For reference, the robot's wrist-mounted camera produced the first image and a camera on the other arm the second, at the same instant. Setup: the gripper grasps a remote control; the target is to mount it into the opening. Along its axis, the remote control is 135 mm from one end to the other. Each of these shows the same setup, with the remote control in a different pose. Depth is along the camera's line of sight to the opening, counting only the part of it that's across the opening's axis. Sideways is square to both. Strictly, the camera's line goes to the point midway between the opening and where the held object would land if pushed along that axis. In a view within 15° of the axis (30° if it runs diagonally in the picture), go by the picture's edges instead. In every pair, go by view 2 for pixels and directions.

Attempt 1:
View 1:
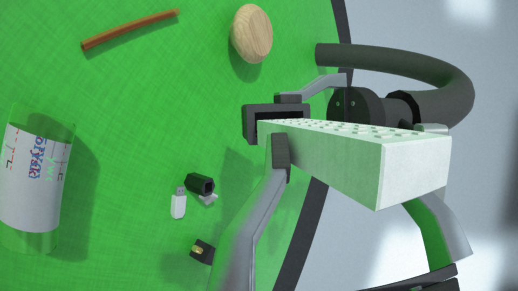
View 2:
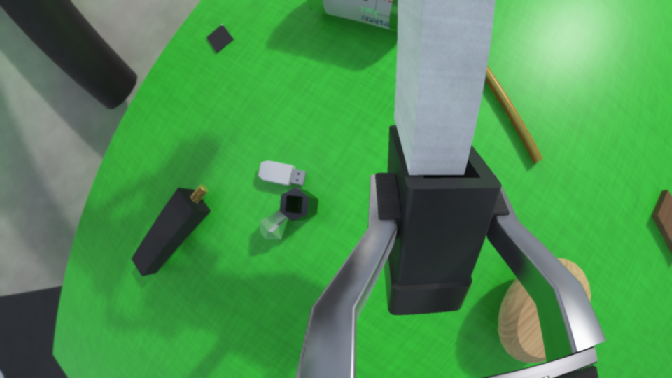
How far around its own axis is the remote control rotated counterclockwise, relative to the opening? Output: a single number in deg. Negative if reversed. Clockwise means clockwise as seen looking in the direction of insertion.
0

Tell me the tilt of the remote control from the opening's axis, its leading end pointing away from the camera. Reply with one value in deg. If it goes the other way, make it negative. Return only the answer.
7

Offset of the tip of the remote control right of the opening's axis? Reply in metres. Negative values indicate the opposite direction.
-0.0054

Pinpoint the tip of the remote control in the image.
[425, 144]

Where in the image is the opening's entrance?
[438, 150]

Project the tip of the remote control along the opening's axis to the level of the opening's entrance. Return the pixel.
[424, 150]

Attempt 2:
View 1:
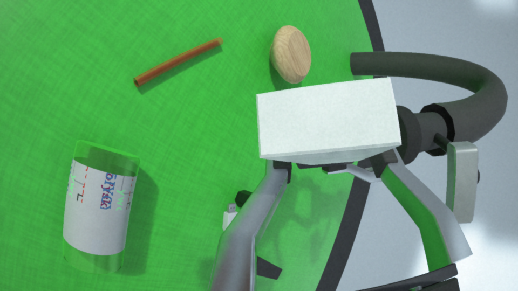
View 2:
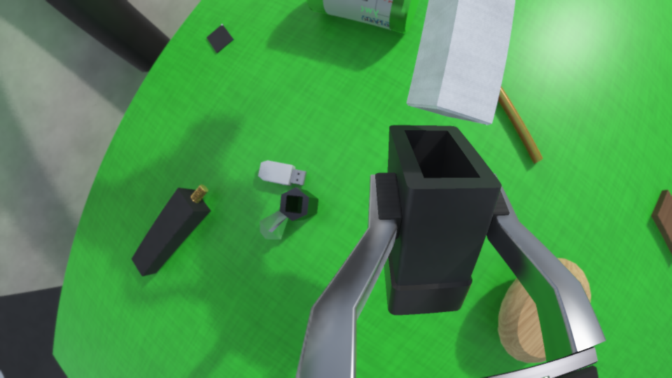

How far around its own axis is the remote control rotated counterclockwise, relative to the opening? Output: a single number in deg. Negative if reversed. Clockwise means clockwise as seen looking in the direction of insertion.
0

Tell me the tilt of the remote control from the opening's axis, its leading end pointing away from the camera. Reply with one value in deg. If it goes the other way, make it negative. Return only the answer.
-20

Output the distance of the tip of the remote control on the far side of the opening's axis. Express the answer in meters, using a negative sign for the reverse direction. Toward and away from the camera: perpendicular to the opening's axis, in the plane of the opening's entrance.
-0.0029

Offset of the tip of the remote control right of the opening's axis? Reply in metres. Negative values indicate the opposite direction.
0.0002

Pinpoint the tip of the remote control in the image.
[442, 113]

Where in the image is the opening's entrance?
[438, 150]

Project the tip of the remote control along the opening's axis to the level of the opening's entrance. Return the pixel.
[438, 153]
